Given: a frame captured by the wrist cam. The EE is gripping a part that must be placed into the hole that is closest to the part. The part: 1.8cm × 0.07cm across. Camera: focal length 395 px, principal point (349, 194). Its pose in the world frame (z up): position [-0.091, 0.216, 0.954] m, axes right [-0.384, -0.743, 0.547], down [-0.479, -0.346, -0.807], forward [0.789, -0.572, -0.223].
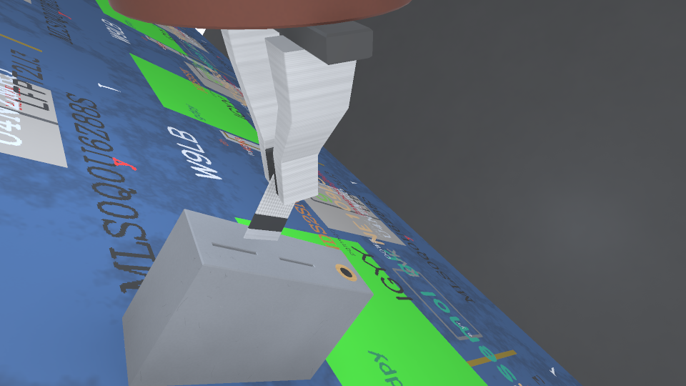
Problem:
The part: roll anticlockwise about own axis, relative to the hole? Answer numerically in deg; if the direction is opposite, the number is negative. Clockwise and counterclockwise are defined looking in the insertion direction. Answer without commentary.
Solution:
16.5
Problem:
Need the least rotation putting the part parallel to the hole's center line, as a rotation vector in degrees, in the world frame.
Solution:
[3, -10, 0]
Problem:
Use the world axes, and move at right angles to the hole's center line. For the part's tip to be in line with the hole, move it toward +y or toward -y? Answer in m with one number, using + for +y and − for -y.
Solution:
0.0068
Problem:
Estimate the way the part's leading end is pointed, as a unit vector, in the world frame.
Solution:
[-0.17, -0.04, -0.98]
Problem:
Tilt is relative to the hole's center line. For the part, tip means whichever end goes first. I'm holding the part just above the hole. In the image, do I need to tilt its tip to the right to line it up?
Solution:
No
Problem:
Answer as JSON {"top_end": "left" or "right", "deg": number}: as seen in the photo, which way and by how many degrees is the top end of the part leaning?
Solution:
{"top_end": "left", "deg": 6.8}
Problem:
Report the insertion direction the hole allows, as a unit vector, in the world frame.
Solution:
[0.00, 0.00, -1.00]
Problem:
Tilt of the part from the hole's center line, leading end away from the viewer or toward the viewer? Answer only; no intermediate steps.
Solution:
Toward
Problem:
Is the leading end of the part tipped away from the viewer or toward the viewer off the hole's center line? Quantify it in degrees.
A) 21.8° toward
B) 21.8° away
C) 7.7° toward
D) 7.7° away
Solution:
C
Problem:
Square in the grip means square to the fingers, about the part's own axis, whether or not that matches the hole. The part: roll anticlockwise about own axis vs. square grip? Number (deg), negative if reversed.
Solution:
16.6
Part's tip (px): (261, 239)
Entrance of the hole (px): (235, 248)
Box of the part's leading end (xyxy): [243, 237, 277, 240]
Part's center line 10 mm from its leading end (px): (272, 216)
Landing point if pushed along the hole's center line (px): (251, 253)
